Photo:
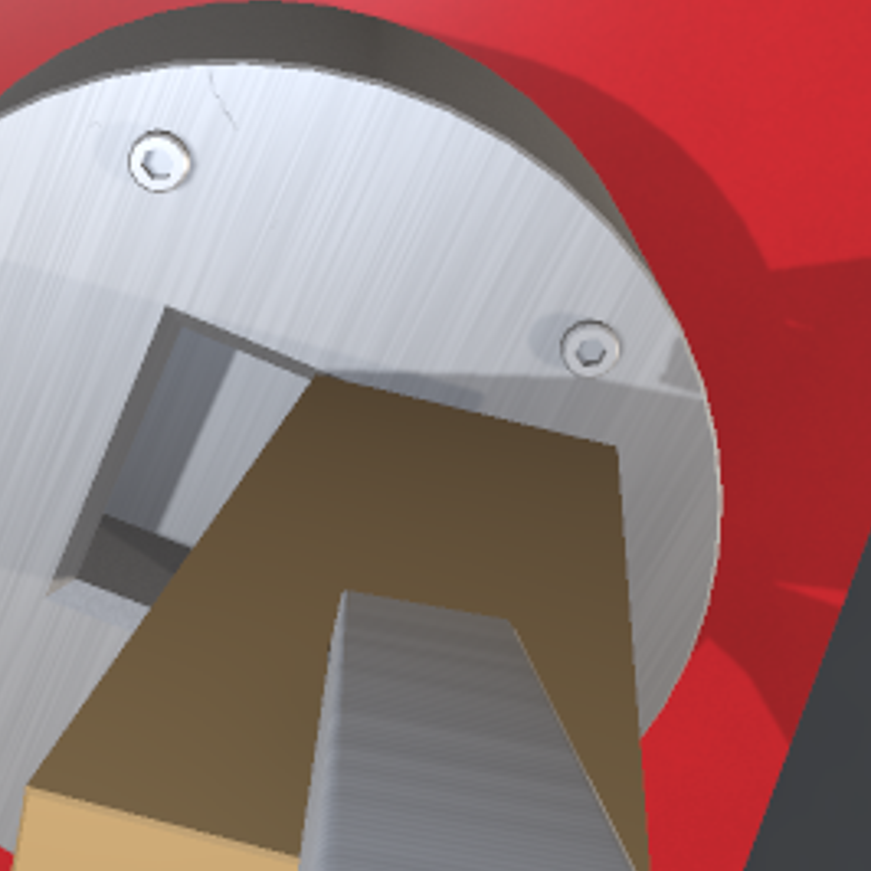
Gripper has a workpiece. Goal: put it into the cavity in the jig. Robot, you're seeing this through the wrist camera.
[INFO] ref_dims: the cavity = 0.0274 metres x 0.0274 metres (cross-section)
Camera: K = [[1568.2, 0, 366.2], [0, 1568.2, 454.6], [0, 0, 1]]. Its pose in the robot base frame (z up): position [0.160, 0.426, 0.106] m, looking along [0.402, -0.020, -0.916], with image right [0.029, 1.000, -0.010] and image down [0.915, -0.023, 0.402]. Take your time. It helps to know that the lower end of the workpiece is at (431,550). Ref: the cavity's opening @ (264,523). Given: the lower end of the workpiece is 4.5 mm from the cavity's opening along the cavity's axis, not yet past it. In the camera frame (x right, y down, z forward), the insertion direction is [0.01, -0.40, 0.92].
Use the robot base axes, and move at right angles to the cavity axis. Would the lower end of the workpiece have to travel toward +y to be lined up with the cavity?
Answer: No
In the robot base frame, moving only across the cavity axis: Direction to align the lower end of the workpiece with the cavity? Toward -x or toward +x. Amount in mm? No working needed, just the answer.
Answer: -x, 0.8 mm
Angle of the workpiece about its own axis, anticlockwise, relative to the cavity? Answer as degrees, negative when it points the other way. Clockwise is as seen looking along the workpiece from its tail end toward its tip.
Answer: 12
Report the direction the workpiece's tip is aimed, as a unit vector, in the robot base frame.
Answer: [0.13, 0.12, -0.98]
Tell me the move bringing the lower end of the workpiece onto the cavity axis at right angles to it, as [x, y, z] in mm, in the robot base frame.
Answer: [-0.8, -15.0, 0.0]
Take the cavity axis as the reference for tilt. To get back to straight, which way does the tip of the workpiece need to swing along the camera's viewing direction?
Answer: Toward the camera
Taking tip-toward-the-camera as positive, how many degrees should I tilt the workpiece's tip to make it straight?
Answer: 7 degrees
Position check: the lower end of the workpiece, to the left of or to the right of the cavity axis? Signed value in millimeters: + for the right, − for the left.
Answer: 15.0
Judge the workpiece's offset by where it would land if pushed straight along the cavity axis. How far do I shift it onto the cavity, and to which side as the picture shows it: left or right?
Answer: 15.0 mm to the left
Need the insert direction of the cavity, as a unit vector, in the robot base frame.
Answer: [0.00, 0.00, -1.00]
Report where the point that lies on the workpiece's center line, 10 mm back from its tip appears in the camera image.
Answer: (420,591)
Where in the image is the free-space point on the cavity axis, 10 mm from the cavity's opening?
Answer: (256,575)
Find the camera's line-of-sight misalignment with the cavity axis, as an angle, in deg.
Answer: 27°
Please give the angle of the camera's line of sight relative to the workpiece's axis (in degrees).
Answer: 20°
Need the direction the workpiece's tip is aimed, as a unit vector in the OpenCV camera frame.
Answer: [0.13, -0.28, 0.95]
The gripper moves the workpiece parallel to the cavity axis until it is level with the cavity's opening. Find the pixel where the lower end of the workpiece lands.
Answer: (430,527)
